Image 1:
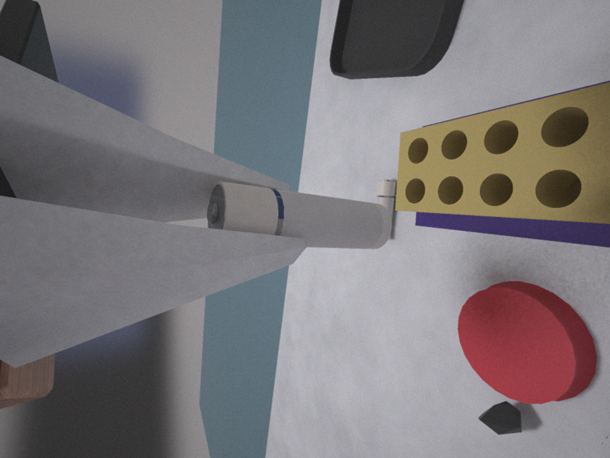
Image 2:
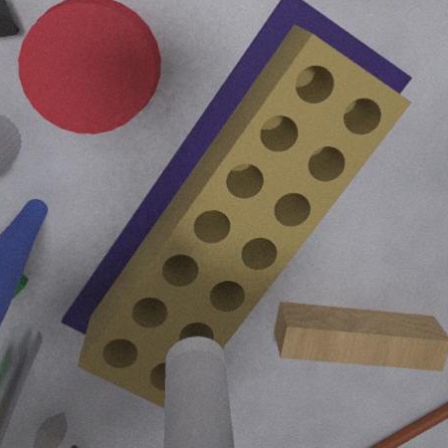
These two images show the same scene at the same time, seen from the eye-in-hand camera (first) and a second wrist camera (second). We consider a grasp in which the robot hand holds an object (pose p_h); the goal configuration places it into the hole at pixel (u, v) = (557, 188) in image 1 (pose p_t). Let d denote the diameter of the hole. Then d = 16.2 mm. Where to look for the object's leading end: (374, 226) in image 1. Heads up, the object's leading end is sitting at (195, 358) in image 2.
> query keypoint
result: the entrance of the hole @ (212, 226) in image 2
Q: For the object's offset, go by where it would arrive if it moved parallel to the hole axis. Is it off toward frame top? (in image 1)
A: No
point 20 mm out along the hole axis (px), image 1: (531, 185)
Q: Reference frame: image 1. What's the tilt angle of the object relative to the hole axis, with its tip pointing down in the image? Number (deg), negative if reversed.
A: 4
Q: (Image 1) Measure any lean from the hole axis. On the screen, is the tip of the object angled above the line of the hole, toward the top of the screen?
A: No
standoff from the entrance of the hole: 89.9 mm
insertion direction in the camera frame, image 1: [0.88, 0.00, 0.47]
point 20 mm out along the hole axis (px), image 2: (214, 253)
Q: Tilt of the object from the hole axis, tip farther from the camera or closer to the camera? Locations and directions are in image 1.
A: farther
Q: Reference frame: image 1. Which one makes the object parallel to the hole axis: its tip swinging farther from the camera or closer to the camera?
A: closer
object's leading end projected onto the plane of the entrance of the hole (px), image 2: (190, 192)
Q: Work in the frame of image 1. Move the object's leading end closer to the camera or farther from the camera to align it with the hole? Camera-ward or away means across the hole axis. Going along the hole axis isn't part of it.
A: closer
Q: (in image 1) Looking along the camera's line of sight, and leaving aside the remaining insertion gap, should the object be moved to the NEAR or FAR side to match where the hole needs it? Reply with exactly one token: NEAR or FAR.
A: NEAR
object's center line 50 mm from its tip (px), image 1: (215, 212)
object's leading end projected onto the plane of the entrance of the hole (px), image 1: (529, 226)
